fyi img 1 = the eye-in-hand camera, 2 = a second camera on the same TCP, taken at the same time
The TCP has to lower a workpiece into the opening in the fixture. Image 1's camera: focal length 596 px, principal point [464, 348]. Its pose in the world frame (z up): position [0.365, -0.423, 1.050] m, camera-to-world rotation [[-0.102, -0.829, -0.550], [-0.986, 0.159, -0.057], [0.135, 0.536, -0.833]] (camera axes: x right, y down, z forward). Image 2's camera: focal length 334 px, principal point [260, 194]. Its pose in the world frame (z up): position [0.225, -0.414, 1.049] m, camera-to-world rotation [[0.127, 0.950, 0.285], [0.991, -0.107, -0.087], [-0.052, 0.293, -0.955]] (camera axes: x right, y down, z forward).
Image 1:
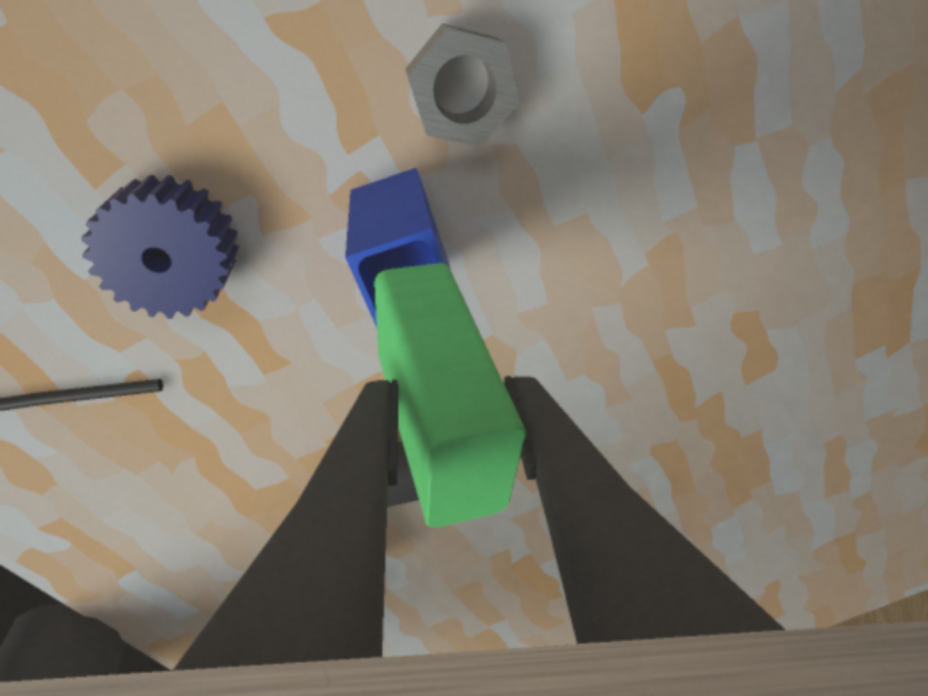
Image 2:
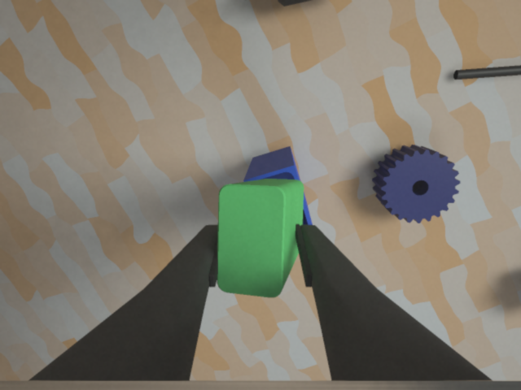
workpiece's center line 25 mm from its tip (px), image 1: [435, 376]
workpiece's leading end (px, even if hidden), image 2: [280, 215]
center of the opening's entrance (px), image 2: [280, 209]
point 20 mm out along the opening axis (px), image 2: [280, 224]

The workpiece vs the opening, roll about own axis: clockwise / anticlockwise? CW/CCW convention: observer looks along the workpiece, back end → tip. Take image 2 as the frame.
clockwise

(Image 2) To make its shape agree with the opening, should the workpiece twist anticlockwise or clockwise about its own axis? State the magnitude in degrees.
17.9° anticlockwise

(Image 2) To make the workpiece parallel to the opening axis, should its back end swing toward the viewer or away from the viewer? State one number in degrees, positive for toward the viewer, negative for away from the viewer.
-12.7
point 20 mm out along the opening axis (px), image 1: [415, 335]
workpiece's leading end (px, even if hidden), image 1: [412, 313]
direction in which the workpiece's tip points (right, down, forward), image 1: [-0.29, -0.68, 0.67]
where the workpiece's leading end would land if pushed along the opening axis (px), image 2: [280, 209]
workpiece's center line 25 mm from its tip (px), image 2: [270, 223]

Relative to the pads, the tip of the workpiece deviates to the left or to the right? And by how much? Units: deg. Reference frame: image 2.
12.8° right
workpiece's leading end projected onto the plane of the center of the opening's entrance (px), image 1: [410, 300]
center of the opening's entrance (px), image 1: [410, 300]
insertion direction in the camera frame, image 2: [0.05, -0.29, 0.95]
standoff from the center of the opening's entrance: 8 mm

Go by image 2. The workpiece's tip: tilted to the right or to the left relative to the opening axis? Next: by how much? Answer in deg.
9.5° right

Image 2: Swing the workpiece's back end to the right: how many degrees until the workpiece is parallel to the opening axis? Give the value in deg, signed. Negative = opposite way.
+9.5
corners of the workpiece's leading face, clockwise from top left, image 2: [261, 179], [303, 181], [300, 251], [258, 248]
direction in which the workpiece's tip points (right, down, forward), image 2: [0.22, -0.08, 0.97]
